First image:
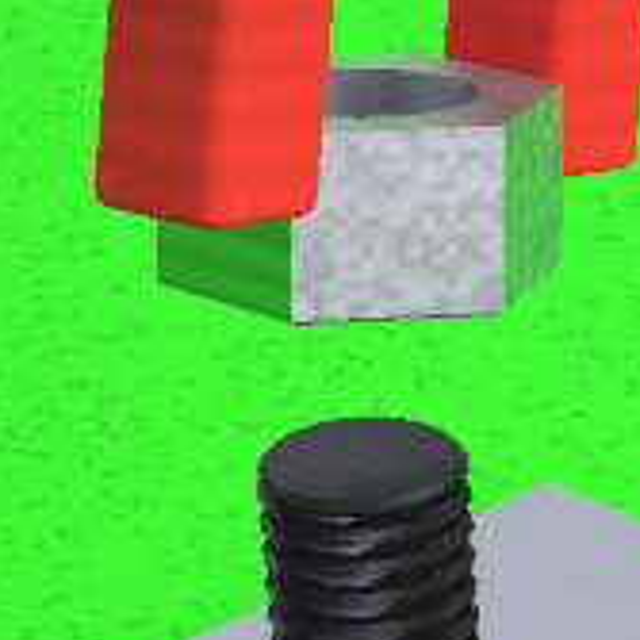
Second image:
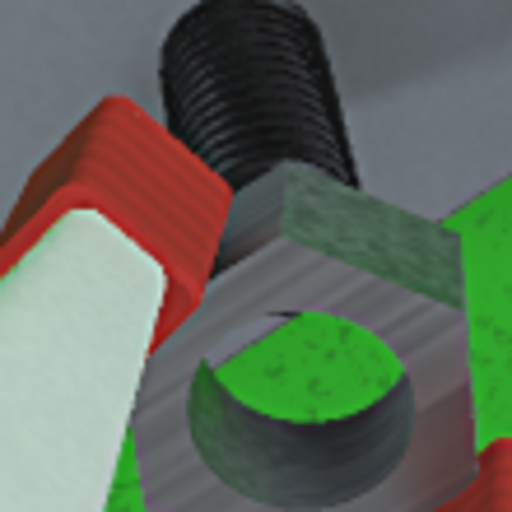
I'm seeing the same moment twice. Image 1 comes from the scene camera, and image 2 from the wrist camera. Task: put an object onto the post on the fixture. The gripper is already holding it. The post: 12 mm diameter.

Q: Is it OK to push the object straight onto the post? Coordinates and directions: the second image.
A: No. Tilt the object's rear end 7° to the right and 6° away from the viewer, pivoting on its leading end. Move the object 1 mm to the left. Then guide it straight on.
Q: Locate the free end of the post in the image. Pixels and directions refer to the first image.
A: (361, 457)
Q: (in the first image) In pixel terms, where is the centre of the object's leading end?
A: (360, 276)
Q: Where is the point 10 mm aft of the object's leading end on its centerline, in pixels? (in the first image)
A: (359, 96)
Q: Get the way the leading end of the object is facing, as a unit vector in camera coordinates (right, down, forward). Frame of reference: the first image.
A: [0.03, 0.98, 0.20]
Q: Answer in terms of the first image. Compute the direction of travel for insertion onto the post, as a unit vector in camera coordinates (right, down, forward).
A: [0.11, 0.94, 0.32]
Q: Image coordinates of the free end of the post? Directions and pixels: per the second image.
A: (276, 242)
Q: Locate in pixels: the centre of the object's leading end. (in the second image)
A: (307, 327)
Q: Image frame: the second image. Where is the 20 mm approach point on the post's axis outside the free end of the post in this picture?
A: (310, 421)
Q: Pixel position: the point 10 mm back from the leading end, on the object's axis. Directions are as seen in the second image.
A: (301, 410)
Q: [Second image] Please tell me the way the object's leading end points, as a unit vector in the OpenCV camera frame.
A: [-0.05, -0.46, 0.88]
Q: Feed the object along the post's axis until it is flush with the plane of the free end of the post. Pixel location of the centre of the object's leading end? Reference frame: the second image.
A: (288, 233)
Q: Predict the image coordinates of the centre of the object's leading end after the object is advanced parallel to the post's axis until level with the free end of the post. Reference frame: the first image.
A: (374, 462)
